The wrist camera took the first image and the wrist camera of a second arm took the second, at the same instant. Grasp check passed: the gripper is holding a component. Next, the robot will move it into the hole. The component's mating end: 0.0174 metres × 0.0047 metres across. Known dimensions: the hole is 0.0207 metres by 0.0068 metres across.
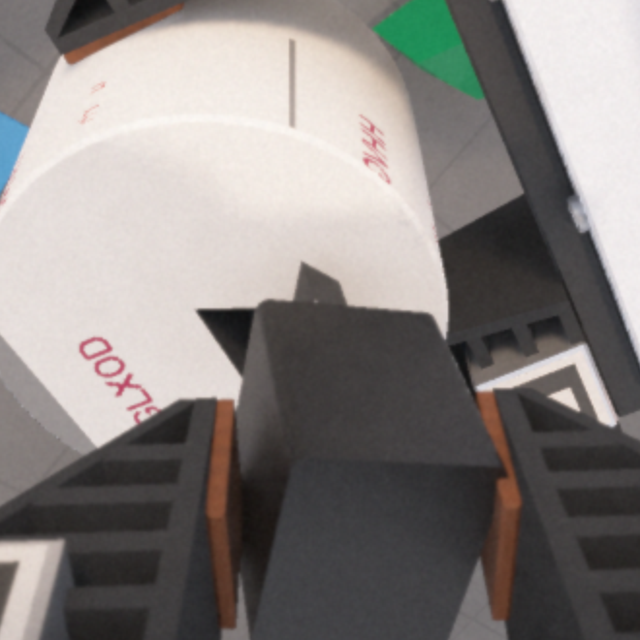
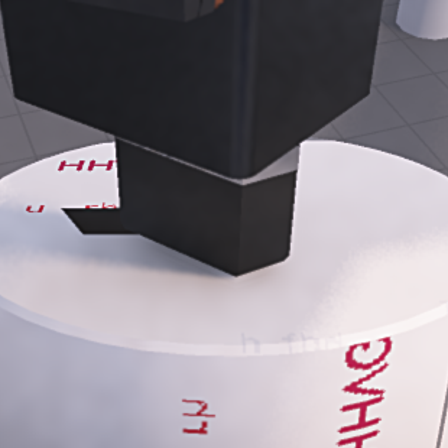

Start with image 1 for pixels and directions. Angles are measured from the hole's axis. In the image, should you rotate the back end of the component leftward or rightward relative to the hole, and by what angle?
Leftward, 8°

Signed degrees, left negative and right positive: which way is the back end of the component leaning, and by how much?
+8°

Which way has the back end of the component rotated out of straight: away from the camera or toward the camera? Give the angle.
Toward the camera, 5°

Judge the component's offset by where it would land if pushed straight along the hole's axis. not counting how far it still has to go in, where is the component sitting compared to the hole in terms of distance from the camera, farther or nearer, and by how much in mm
nearer, 6.3 mm

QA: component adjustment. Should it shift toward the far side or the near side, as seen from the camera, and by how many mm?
Far side, 6.3 mm

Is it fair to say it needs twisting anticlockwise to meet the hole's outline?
Yes

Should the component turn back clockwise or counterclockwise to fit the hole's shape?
counterclockwise

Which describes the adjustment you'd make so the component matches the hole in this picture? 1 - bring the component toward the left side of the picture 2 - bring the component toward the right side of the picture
1
